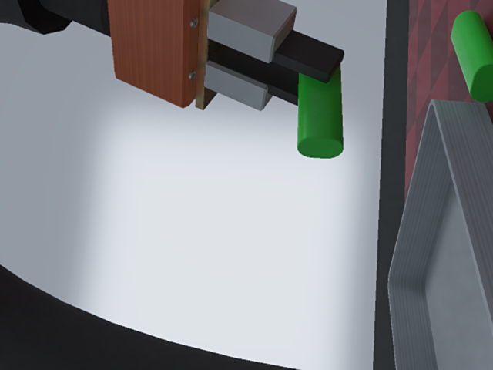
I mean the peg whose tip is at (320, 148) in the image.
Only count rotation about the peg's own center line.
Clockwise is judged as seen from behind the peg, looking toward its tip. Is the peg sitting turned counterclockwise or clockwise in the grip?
clockwise

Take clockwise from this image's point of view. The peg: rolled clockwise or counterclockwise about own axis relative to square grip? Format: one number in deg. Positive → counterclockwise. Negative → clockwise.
6

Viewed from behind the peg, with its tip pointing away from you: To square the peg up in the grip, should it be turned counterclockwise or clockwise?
counterclockwise

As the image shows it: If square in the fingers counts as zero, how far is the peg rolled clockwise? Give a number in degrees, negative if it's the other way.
-6
